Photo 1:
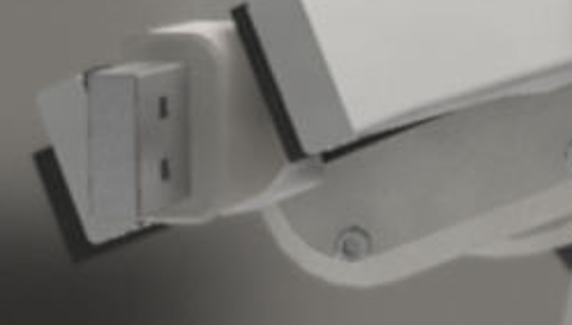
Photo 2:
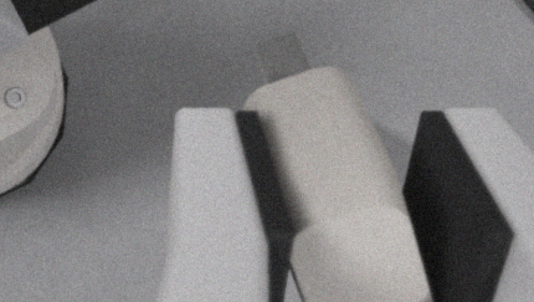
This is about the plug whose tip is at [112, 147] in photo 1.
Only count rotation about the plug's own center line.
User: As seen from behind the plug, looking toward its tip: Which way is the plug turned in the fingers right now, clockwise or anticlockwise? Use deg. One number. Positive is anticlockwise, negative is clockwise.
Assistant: 22

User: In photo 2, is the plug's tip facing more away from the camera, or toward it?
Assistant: away
